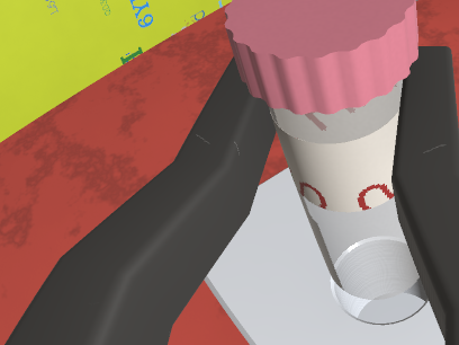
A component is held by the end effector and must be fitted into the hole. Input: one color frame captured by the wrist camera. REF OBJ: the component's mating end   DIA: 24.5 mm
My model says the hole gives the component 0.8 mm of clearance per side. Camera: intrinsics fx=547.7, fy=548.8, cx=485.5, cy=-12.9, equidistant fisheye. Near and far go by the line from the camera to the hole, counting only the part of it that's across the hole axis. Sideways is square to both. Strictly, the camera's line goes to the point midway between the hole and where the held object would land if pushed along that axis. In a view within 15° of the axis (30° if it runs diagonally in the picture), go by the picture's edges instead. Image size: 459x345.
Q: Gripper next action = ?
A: It's lined up and straight, so guide it straight in.
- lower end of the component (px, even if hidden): [376, 258]
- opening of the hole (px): [382, 278]
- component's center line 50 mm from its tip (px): [341, 117]
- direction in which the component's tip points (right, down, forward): [-0.01, 0.86, 0.52]
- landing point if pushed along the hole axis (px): [382, 278]
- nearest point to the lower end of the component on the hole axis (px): [376, 258]
